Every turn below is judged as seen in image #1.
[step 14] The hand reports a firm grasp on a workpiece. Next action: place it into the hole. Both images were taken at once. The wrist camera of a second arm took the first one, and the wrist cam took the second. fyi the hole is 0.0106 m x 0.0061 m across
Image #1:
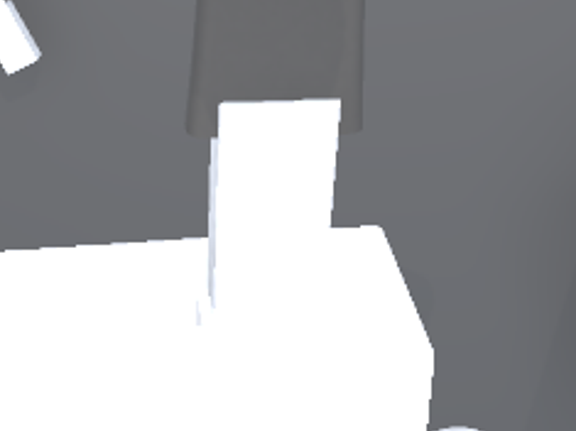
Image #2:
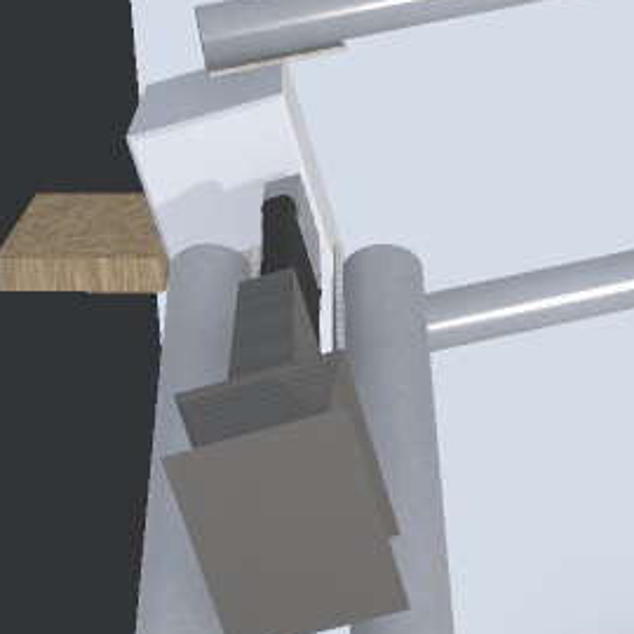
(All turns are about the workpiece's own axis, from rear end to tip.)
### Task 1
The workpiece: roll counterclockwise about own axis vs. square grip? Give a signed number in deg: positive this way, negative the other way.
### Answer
17
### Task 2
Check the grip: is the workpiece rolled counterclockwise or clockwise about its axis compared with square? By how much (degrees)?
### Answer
Counterclockwise, 17°
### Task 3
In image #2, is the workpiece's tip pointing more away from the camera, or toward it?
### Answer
Away
